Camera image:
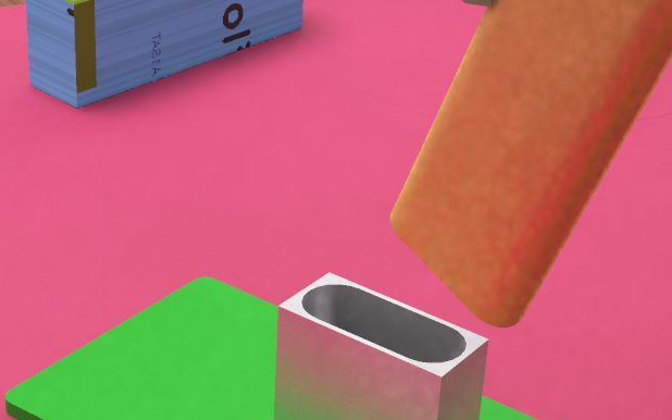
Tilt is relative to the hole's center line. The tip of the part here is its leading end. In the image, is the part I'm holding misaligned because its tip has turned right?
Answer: No
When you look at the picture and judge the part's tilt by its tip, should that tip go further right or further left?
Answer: The tip should go further right.
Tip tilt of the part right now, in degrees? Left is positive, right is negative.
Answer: +16°
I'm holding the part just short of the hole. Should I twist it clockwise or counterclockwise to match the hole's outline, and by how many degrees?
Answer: Counterclockwise, 10 degrees.
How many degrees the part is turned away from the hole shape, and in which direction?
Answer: 10° clockwise
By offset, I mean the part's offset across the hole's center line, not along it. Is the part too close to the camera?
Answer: Yes.
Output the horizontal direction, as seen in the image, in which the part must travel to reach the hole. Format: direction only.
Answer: left
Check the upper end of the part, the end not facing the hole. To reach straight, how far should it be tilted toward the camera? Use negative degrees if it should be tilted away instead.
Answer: -13°
